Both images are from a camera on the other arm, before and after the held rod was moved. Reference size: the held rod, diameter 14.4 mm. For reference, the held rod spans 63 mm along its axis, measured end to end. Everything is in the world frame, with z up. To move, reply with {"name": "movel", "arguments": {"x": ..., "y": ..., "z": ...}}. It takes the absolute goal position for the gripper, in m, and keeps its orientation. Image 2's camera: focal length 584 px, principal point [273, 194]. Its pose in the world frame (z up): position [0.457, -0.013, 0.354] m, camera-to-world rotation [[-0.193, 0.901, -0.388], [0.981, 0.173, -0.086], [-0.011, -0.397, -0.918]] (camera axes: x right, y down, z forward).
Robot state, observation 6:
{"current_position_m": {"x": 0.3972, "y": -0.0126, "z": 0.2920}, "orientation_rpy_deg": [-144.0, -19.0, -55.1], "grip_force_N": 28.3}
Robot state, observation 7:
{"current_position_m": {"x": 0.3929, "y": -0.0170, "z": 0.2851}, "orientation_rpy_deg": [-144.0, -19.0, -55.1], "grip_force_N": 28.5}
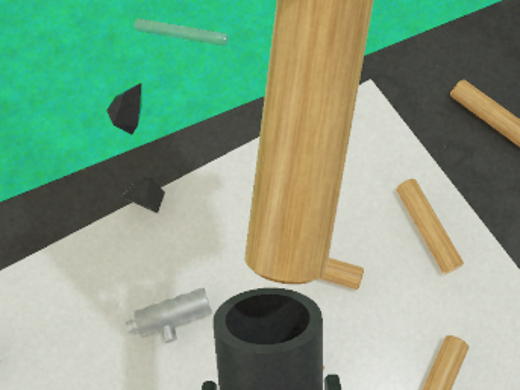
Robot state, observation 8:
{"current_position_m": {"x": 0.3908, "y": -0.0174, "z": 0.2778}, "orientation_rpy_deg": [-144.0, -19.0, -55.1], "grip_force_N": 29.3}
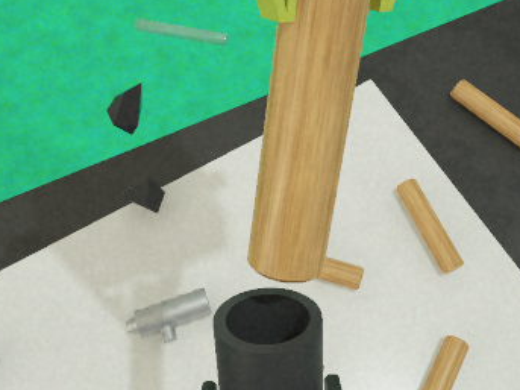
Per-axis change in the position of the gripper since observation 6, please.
{"x": -0.0064, "y": -0.0048, "z": -0.0142}
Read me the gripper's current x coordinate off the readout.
0.3908 m
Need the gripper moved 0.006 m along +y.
{"name": "movel", "arguments": {"x": 0.3908, "y": -0.0114, "z": 0.2778}}
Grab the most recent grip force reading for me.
29.3 N
